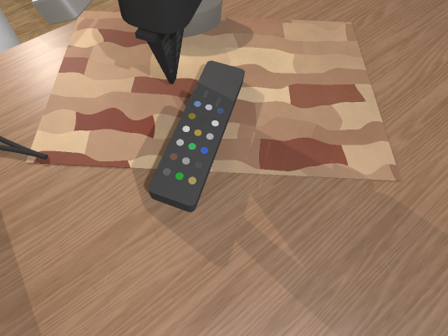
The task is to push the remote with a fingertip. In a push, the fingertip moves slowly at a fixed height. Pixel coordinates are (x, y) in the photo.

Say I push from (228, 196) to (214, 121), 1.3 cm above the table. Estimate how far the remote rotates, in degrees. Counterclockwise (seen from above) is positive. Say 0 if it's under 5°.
0
